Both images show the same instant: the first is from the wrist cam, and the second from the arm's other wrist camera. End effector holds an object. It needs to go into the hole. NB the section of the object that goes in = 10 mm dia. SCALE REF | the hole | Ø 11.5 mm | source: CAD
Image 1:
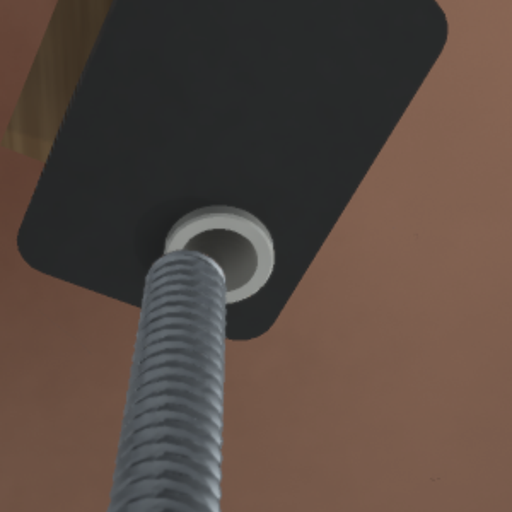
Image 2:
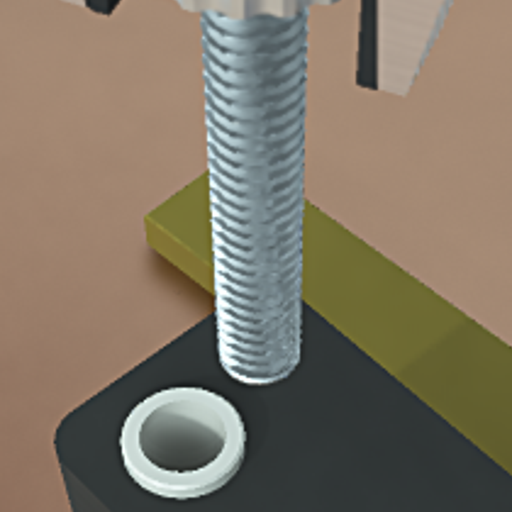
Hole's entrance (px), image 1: [218, 261]
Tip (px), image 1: [186, 280]
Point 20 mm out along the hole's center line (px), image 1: [218, 357]
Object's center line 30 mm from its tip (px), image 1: [167, 484]
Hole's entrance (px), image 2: [182, 435]
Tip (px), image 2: [259, 354]
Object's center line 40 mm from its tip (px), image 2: [255, 90]
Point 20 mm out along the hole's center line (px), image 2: [170, 339]
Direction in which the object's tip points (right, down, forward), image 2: [0.01, 0.52, 0.86]
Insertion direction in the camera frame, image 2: [0.03, 0.51, 0.86]
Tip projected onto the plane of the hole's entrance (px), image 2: [262, 436]
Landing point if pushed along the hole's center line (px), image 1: [191, 205]
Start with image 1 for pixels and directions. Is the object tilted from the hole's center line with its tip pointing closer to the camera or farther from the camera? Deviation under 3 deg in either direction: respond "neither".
neither
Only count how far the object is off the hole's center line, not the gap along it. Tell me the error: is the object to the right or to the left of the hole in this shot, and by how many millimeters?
To the left, 4.3 millimeters
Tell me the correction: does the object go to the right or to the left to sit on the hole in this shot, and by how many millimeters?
To the right, 4.3 millimeters
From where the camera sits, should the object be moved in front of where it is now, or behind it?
behind
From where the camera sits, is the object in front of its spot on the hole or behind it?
in front
